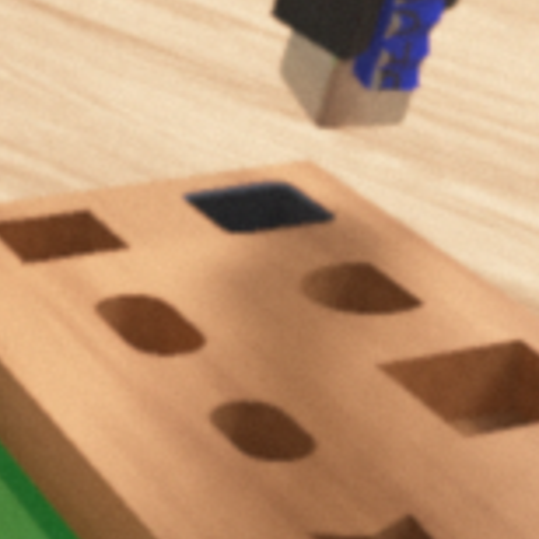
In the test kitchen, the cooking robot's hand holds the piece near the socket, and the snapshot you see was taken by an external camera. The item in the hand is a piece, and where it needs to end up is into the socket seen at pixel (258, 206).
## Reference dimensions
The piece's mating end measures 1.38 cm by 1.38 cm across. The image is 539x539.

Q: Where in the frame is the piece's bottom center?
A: (339, 99)

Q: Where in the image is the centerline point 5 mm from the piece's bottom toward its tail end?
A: (349, 68)

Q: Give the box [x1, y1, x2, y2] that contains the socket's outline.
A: [181, 180, 337, 235]

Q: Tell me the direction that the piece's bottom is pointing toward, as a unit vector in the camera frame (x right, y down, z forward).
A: [-0.21, 0.79, 0.57]

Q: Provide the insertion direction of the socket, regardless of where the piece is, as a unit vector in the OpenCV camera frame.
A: [-0.02, 0.93, 0.37]

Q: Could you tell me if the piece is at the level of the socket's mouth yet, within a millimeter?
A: No

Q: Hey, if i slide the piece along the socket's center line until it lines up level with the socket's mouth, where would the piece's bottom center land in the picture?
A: (334, 198)

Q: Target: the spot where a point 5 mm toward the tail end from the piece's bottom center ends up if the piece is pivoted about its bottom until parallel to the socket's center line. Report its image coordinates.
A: (341, 64)

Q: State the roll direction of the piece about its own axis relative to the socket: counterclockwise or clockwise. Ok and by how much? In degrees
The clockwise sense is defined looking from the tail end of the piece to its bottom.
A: Clockwise, 2 deg

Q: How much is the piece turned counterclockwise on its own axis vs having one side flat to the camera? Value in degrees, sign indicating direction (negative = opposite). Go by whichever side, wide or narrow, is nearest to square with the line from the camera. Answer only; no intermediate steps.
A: 34

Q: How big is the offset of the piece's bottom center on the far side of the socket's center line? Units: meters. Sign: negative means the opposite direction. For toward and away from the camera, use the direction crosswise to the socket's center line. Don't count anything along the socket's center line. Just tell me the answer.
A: 0.005

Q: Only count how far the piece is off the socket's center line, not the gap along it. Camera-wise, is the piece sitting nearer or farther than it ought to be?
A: farther

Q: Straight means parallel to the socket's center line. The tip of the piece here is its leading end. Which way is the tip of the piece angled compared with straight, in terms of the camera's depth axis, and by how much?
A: Away from the camera, 14°

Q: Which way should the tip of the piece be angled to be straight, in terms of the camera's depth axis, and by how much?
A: Toward the camera, 14°

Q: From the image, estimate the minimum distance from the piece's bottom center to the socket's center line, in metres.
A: 0.011 m
